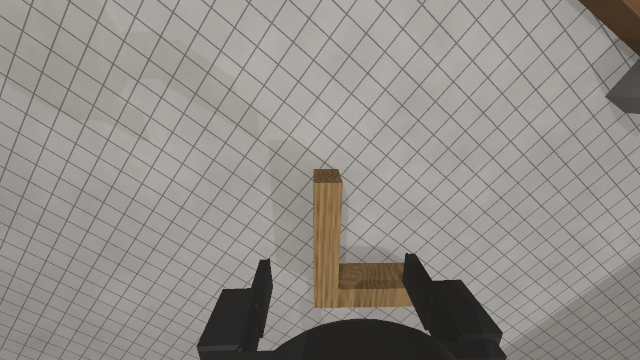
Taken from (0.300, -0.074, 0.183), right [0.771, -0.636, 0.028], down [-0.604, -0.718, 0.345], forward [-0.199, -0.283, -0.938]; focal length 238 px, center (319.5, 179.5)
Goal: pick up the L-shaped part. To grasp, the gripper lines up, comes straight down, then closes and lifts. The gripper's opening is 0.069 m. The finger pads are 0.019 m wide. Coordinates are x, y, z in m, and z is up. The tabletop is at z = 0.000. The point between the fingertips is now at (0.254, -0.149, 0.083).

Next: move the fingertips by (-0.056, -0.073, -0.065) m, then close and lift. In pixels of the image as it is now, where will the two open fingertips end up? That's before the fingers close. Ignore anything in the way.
(293, 303) and (369, 300)

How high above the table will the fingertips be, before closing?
0.018 m

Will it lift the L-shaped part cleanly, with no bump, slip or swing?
No

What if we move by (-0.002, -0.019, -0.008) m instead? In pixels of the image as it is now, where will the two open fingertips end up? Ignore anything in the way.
(294, 285) and (412, 280)

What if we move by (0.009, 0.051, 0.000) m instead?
(208, 193) and (360, 187)

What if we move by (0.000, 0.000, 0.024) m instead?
(262, 312) and (423, 305)

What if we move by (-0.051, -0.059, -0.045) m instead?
(285, 310) and (370, 307)
